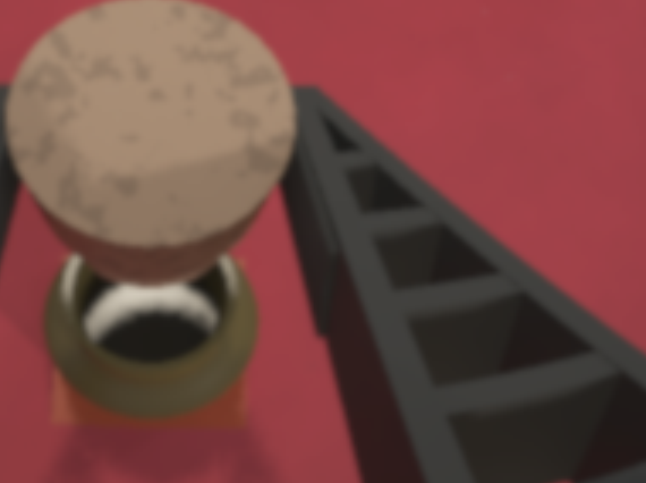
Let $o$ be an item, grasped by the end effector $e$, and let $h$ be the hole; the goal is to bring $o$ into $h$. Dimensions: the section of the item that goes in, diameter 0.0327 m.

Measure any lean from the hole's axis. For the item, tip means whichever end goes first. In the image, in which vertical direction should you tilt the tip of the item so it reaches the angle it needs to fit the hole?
Up

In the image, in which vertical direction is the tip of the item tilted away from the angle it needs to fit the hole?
Down

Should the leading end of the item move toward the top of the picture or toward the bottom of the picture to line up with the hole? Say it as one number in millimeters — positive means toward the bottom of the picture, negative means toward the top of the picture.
5.3

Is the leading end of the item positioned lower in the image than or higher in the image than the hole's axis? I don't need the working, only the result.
higher

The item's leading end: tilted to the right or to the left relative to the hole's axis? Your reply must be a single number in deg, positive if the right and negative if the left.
-0.3

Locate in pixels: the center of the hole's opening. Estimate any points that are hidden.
(150, 291)

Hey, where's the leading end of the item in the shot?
(150, 213)

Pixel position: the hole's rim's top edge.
(150, 221)

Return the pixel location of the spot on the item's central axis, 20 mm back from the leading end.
(150, 169)

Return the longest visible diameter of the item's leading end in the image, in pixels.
165 px

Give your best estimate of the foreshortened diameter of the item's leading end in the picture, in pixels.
146 px

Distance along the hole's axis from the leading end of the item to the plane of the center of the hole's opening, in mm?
Hard to tell from nearly end-on: roughly 47 to 66 mm. A side view would settle it.

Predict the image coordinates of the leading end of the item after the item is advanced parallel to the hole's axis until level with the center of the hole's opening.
(151, 269)

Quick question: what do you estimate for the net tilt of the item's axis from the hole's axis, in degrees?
4.0°
